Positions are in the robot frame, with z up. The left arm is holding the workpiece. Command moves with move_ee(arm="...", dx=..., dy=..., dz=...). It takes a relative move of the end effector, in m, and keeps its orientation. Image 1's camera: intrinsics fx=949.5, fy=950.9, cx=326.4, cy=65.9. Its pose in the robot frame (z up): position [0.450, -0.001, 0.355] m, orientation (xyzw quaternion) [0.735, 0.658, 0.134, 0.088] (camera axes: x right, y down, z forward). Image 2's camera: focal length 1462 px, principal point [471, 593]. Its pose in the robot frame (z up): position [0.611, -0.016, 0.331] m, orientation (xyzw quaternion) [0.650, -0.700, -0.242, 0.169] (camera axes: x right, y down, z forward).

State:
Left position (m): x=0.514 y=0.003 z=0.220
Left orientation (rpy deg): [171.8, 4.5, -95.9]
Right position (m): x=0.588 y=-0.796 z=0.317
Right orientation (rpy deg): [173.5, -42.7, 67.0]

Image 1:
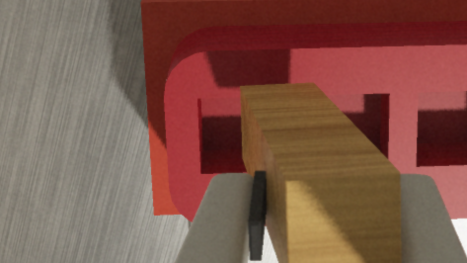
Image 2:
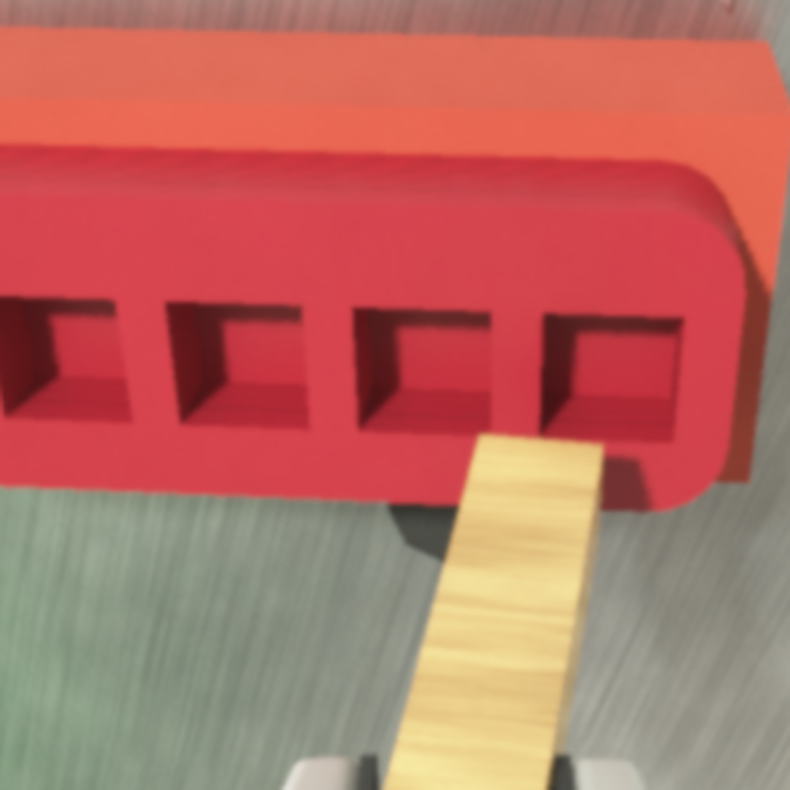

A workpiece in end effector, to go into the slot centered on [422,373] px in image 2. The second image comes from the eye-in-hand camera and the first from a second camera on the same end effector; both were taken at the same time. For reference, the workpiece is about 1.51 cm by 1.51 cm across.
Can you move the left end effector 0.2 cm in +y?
move_ee(arm="left", dx=0.000, dy=0.002, dz=0.000)
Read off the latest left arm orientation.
[171.8, 4.5, -95.9]
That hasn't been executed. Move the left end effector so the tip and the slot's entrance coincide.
move_ee(arm="left", dx=0.010, dy=0.015, dz=-0.014)
